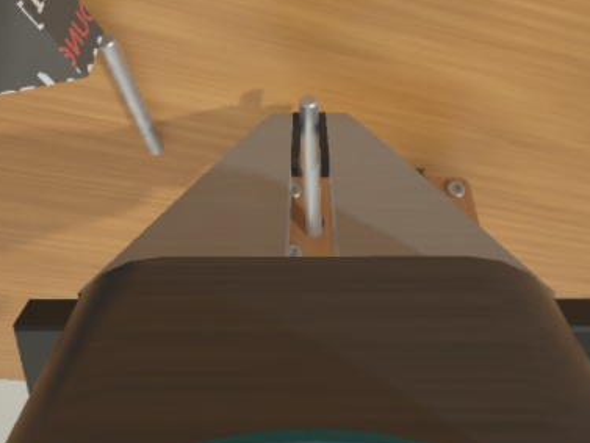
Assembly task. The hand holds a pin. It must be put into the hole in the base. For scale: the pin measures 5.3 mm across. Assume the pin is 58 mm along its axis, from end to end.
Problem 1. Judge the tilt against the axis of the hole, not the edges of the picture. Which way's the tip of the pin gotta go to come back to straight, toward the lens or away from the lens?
Away

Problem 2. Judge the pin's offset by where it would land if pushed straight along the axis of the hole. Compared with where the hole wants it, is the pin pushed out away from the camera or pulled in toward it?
Pulled in

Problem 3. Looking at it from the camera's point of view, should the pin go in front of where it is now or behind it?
behind
